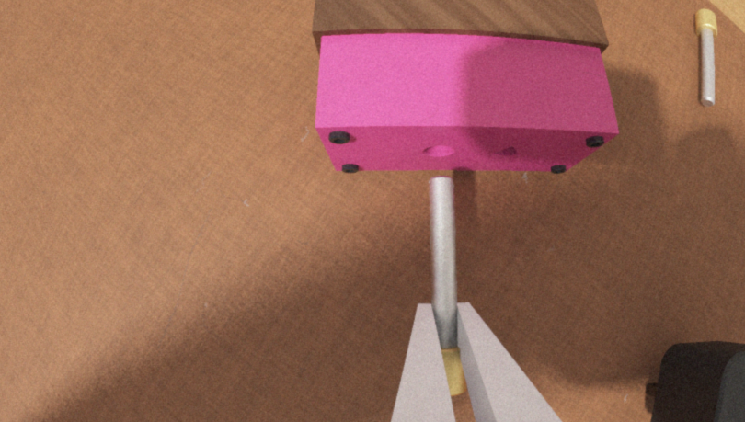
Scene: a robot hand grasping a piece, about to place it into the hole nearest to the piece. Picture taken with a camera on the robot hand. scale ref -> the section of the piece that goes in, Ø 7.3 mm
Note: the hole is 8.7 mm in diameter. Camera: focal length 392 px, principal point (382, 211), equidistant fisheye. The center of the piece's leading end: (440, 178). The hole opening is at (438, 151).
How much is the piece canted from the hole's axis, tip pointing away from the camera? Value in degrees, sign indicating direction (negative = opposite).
0
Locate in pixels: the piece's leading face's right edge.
(450, 177)
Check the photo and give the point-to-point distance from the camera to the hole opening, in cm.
11.8 cm
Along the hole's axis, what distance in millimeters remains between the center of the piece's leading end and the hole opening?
8.1 mm
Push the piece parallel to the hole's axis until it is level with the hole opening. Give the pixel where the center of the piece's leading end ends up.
(439, 152)
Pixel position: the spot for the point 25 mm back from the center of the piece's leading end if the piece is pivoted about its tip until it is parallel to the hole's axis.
(443, 263)
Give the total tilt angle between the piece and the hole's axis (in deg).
0
